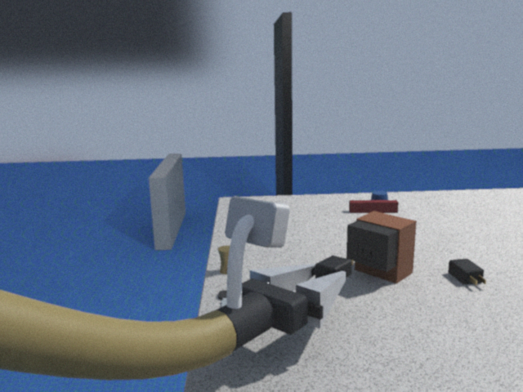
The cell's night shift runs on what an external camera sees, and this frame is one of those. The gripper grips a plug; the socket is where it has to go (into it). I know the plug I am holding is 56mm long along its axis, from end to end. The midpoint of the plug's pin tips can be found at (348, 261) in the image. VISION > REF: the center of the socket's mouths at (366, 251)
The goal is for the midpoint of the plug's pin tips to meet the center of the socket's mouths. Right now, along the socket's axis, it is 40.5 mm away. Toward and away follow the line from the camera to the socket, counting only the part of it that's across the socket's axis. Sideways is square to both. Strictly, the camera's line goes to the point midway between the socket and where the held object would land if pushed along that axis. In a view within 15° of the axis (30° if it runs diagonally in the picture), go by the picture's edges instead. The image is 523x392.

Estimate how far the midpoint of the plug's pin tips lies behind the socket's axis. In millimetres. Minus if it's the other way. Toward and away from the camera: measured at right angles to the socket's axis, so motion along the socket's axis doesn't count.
1

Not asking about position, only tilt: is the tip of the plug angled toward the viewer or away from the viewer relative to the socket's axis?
Away

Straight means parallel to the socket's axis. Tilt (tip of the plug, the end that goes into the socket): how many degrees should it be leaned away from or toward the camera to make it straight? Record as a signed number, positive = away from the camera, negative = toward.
-4.3°

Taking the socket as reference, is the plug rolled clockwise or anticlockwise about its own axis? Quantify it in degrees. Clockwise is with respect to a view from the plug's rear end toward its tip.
Hard to tell from this view: probably between 9.0° clockwise and 19.0° anticlockwise. A closer look or another angle would help.

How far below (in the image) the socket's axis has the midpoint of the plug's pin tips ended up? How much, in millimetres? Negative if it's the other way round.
-1

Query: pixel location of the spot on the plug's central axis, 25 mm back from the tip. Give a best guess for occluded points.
(338, 266)

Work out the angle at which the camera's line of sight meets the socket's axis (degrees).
37.8

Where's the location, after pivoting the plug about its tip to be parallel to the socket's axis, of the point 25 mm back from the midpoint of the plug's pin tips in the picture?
(336, 267)

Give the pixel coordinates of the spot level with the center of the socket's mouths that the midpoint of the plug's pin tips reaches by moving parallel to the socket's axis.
(365, 251)
